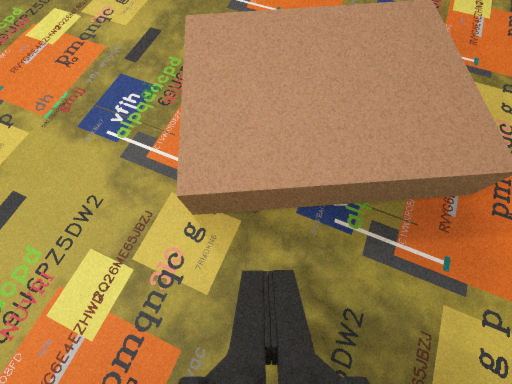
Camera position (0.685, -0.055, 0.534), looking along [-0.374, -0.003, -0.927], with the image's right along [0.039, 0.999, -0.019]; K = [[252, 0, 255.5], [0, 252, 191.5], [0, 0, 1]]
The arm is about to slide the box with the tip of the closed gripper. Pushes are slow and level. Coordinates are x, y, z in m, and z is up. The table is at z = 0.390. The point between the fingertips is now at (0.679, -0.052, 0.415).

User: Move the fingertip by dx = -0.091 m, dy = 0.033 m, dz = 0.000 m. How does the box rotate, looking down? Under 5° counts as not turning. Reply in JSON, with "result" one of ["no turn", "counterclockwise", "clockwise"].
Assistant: {"result": "no turn"}
